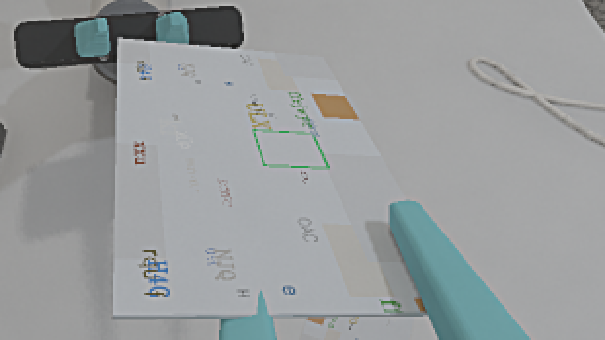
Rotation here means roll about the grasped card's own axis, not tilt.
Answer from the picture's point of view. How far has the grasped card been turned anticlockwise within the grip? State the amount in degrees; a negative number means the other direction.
-15

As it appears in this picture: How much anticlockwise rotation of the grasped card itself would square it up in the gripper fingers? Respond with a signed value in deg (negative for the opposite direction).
15

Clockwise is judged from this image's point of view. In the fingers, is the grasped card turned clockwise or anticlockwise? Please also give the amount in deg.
15° clockwise

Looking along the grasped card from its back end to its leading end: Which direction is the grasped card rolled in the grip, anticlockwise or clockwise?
clockwise
